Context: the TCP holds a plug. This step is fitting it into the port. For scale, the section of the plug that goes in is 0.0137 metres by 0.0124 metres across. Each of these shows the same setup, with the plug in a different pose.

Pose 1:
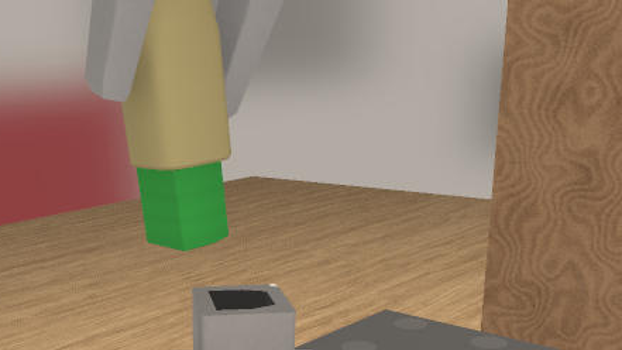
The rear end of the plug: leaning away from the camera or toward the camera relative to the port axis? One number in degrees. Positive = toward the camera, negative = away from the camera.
0.6

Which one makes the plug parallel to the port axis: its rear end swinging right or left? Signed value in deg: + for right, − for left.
6.1

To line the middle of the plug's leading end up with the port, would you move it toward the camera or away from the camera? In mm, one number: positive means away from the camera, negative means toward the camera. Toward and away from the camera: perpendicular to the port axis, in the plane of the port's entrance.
1

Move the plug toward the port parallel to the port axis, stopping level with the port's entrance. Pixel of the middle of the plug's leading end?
(191, 300)

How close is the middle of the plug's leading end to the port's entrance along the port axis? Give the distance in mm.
13 mm

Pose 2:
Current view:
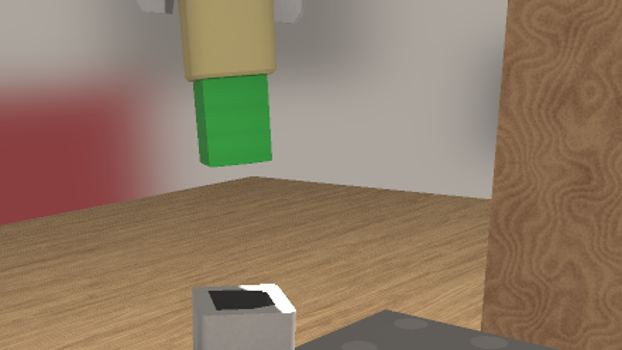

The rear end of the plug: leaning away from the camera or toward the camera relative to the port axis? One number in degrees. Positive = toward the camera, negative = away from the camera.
-2.7

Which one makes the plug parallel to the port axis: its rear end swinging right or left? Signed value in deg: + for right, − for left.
4.9

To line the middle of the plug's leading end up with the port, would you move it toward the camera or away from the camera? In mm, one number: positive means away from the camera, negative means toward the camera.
2

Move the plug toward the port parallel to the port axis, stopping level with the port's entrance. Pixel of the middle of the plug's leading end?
(234, 301)

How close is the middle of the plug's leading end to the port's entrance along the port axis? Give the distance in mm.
28 mm

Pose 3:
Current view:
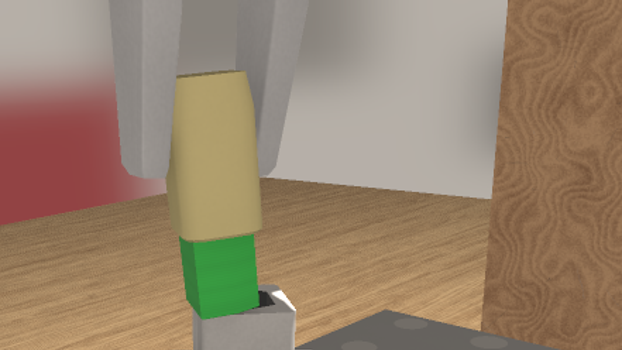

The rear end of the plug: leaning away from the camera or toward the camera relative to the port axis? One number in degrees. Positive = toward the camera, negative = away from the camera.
1.4

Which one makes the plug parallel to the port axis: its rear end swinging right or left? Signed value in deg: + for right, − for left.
5.3

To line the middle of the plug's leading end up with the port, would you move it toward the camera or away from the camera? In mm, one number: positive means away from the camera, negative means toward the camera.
7

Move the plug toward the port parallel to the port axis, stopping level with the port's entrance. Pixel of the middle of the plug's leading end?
(223, 308)

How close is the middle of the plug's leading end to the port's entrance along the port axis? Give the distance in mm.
1 mm

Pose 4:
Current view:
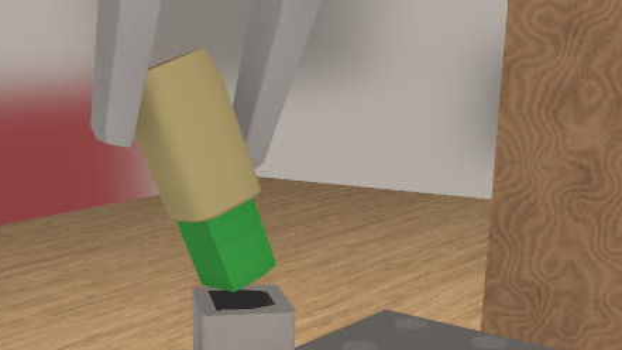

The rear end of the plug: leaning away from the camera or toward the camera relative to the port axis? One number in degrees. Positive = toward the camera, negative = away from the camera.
3.3

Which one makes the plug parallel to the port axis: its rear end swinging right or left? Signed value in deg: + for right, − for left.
20.3

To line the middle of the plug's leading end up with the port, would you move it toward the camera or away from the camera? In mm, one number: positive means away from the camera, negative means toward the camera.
0

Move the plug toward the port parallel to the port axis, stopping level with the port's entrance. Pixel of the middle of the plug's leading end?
(241, 299)

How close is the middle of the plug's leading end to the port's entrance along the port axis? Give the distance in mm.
5 mm

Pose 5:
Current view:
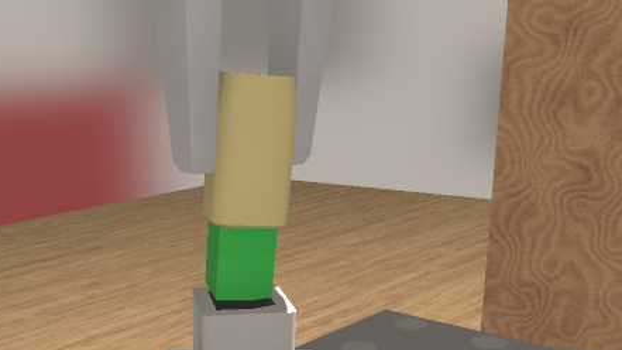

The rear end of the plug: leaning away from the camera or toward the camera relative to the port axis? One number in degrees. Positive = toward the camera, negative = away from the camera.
-0.5

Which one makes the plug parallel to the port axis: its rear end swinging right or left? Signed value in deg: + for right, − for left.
-3.4

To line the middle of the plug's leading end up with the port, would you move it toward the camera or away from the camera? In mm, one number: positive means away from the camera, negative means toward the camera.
-4

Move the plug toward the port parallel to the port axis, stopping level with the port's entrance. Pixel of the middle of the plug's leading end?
(238, 294)

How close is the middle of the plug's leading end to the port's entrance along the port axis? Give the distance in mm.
1 mm

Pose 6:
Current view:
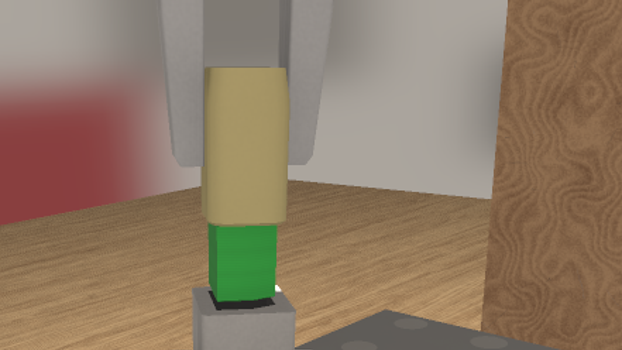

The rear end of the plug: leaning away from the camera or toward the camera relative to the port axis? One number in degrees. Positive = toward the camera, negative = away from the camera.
0.0

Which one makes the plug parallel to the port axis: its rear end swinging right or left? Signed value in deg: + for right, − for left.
0.0

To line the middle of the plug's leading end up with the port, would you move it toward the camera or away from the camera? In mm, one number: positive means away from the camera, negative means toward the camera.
0

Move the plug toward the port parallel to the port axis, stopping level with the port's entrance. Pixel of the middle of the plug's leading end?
(241, 299)

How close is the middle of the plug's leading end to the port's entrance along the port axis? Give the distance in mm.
2 mm

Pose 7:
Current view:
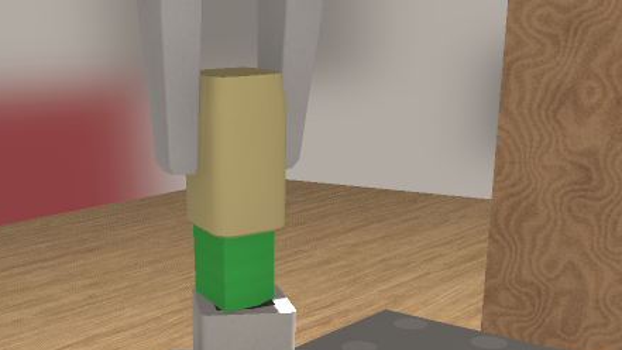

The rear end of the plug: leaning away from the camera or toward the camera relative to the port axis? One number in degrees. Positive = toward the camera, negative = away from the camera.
4.7

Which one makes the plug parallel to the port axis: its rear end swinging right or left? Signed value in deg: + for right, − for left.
1.3

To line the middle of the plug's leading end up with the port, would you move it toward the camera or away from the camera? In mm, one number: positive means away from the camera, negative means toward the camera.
2

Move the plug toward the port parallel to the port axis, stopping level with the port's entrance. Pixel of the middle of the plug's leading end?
(236, 301)

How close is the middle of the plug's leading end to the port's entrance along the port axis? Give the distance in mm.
1 mm

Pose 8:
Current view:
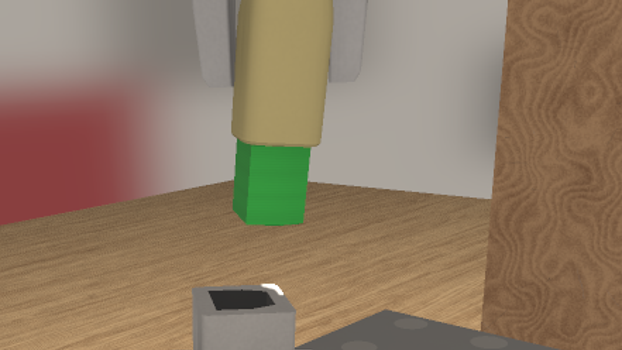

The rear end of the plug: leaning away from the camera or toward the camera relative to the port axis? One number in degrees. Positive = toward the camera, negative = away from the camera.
1.3

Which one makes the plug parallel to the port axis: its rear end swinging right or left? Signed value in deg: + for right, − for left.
-3.3

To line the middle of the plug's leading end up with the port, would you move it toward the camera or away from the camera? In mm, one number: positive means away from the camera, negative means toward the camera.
-3

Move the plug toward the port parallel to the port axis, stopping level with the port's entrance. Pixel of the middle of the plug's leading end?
(266, 294)

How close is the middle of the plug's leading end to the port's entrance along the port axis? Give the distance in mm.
17 mm
